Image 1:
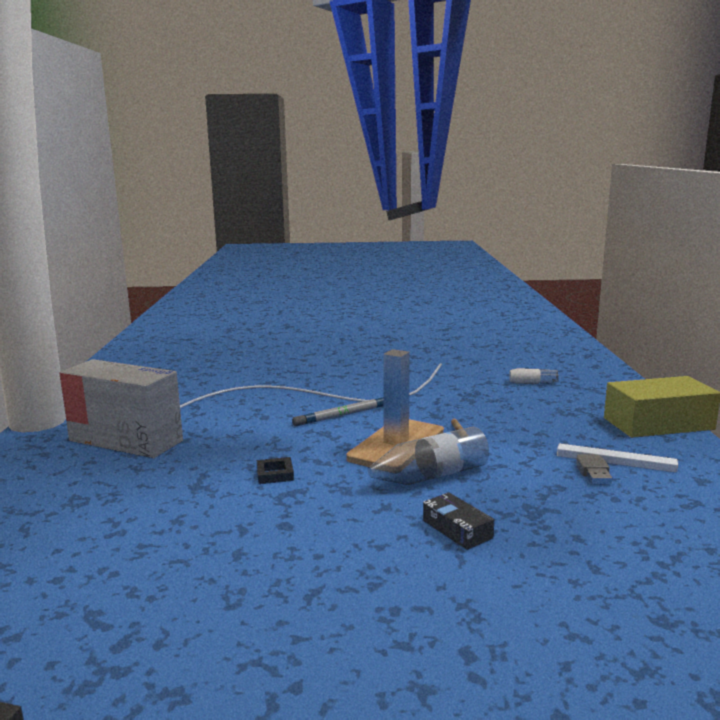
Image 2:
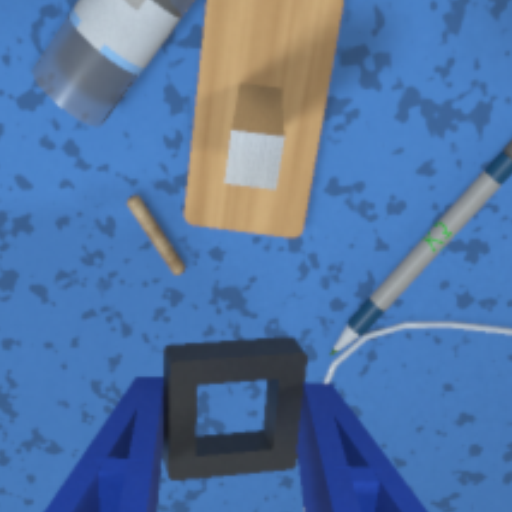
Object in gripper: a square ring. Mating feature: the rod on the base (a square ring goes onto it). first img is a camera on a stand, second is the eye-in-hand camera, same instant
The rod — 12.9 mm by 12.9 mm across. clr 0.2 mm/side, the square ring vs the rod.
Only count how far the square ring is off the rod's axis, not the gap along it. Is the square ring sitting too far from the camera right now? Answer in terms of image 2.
Yes
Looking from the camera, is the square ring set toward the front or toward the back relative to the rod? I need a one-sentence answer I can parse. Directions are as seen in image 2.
It is set toward the back.
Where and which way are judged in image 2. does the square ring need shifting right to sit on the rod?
yes
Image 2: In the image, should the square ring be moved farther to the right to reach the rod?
Yes
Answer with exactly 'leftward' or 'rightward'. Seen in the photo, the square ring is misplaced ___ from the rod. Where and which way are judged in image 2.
leftward
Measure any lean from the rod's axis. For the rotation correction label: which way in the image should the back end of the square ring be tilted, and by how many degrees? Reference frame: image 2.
Left, 16.1°
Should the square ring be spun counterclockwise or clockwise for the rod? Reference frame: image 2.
Clockwise
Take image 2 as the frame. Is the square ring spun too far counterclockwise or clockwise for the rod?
Counterclockwise
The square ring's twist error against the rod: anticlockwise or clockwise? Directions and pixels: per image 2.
The twist error is anticlockwise.
